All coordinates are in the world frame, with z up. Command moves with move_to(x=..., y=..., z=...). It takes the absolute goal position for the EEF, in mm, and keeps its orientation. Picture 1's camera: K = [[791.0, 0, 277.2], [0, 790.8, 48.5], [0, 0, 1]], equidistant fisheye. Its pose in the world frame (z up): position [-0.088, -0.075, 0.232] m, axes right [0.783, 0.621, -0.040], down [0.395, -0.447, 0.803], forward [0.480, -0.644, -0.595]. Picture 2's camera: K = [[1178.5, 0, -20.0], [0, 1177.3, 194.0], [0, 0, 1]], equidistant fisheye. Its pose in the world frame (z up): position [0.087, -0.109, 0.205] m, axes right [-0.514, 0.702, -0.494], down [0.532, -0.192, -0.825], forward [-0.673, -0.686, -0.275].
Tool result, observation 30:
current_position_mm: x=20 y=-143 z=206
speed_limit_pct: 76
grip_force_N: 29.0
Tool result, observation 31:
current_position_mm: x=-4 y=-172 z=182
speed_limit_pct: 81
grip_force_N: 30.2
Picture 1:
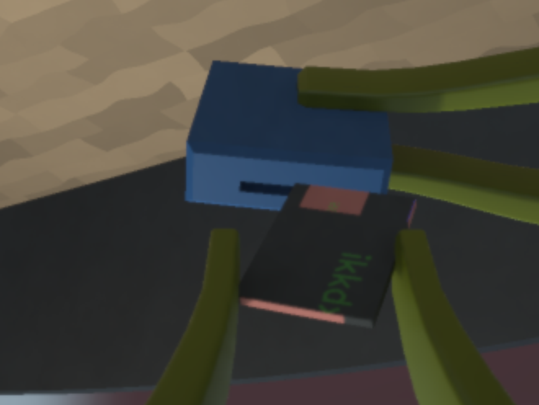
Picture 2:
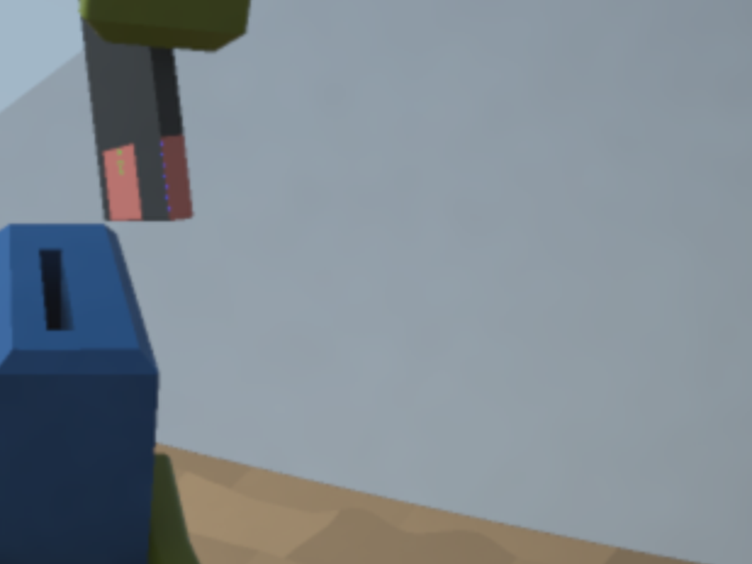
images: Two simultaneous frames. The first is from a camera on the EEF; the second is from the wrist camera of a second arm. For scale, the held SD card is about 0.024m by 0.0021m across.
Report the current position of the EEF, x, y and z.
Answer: x=-4 y=-172 z=182
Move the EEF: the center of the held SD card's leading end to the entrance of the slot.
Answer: move_to(x=-5, y=-188, z=176)
